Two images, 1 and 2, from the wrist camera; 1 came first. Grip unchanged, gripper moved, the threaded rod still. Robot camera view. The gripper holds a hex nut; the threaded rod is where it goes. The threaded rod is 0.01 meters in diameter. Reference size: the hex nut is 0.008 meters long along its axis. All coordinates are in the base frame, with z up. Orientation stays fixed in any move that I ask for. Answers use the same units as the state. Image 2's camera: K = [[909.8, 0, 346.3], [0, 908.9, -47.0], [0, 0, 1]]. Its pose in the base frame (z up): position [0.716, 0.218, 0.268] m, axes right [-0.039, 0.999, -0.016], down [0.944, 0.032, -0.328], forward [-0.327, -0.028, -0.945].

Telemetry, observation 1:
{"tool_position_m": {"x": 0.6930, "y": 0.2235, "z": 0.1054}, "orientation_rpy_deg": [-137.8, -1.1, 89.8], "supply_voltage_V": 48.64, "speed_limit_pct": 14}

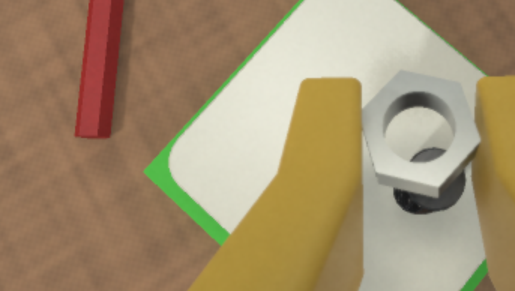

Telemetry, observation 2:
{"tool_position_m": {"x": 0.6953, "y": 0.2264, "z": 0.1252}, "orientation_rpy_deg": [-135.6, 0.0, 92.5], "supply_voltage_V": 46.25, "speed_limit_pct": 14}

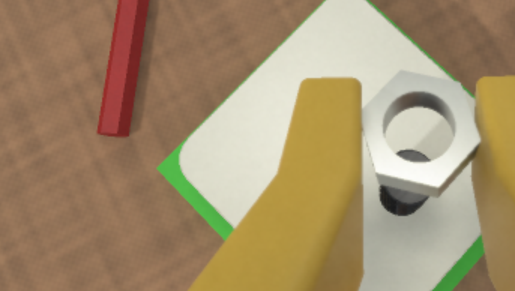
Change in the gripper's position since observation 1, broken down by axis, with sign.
{"x": 0.0023, "y": 0.0029, "z": 0.0198}
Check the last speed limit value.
14%
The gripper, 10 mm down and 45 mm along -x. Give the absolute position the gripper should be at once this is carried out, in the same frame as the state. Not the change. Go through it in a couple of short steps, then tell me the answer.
Now at {"x": 0.6953, "y": 0.2264, "z": 0.1252}
Move by {"x": -0.0450, "y": 0.0000, "z": -0.0100}
x: 0.6953 - 0.0450 = 0.6503
y: 0.2264 + 0.0000 = 0.2264
z: 0.1252 - 0.0100 = 0.1152
Answer: {"x": 0.6503, "y": 0.2264, "z": 0.1152}
